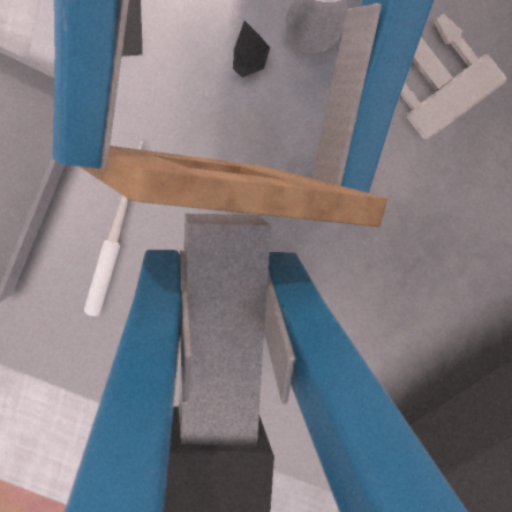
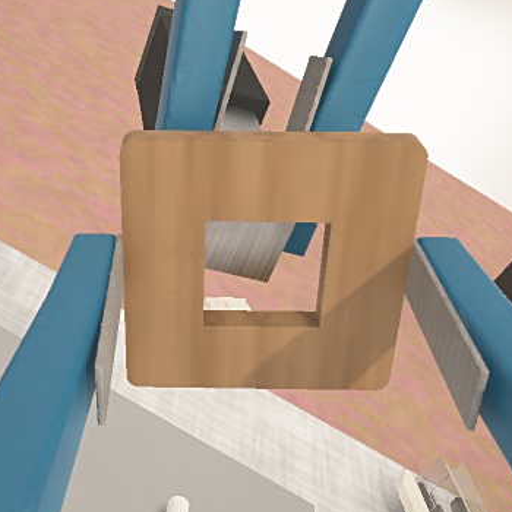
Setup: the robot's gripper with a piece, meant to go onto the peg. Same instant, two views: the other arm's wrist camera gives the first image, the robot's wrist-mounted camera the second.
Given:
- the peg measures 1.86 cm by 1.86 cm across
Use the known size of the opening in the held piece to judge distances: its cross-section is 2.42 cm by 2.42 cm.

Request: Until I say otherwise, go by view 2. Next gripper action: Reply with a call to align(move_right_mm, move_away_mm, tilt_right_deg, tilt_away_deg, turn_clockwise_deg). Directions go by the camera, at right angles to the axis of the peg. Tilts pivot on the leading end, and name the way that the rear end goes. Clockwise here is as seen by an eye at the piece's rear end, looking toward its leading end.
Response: align(-2.1, -2.7, 5, 6, 18)
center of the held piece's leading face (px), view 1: [212, 192]
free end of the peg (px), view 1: [225, 219]
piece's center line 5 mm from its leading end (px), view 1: [216, 171]
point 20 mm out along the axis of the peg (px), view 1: [229, 133]
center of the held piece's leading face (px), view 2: [262, 261]
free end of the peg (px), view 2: [244, 238]
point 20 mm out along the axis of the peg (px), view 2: [262, 293]
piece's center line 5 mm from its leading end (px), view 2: [264, 273]
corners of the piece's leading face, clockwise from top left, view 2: [121, 129], [422, 131], [381, 373], [128, 369]
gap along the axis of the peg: 6.2 mm
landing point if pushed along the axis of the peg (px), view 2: [256, 245]
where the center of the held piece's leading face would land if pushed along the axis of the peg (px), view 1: [211, 218]
